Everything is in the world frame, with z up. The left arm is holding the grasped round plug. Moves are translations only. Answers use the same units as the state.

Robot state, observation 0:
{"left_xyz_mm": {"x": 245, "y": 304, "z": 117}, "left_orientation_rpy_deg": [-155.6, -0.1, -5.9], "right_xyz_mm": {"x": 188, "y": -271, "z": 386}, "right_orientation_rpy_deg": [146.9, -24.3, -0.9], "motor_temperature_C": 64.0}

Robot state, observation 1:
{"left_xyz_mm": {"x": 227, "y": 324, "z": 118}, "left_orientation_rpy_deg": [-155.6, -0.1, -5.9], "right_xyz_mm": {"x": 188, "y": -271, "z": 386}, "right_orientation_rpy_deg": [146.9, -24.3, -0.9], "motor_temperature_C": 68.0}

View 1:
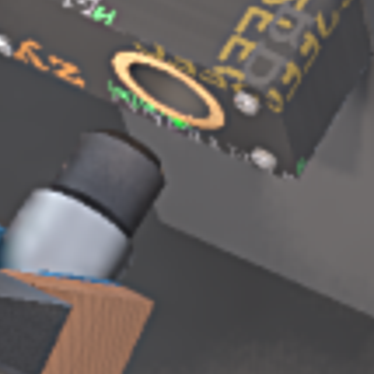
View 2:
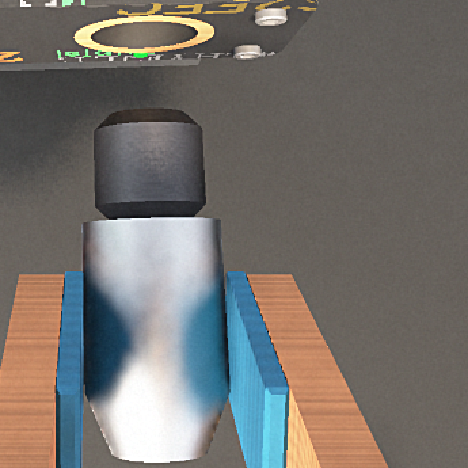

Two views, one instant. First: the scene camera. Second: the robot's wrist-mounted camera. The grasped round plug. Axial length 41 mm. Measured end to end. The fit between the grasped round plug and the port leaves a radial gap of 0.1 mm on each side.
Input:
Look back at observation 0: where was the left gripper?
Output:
{"x": 245, "y": 304, "z": 117}
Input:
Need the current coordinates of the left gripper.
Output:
{"x": 227, "y": 324, "z": 118}
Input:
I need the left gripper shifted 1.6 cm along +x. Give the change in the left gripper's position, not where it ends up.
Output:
{"x": 16, "y": 0, "z": 0}
